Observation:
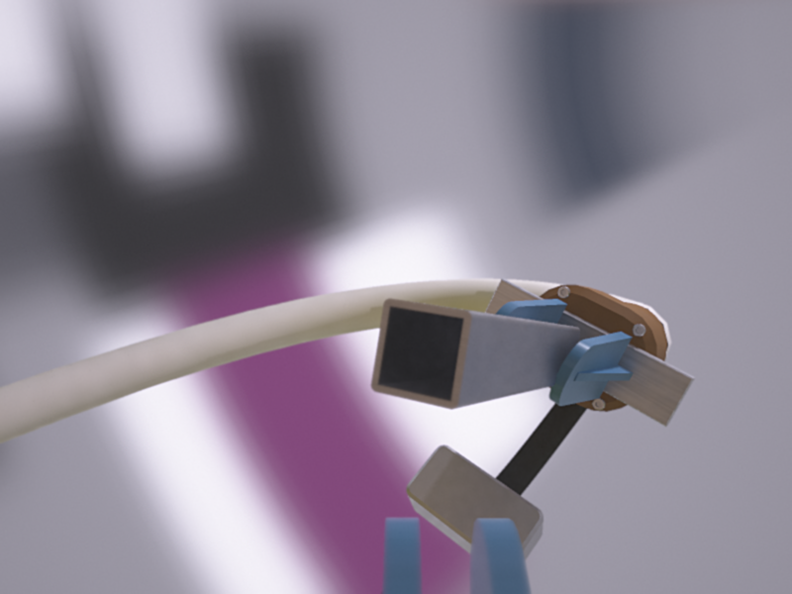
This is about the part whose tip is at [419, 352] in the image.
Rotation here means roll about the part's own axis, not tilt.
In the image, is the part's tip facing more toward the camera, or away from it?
toward

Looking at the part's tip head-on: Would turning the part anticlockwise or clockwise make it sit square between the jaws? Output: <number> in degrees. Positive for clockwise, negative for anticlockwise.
19
